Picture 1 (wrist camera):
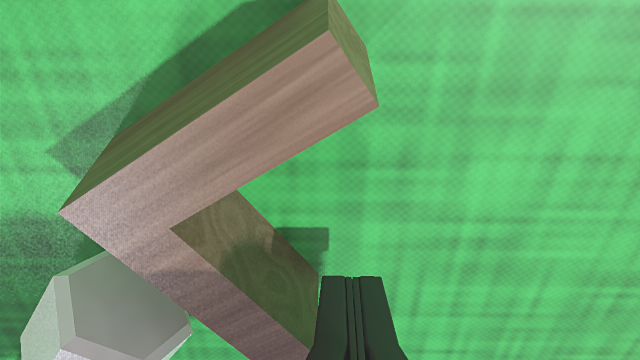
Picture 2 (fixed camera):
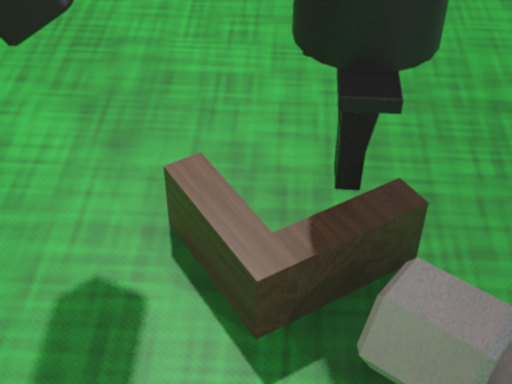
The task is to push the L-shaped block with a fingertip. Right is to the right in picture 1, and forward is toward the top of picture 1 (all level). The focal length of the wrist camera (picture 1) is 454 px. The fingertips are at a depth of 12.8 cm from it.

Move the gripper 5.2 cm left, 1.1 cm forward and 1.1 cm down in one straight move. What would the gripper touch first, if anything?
The L-shaped block
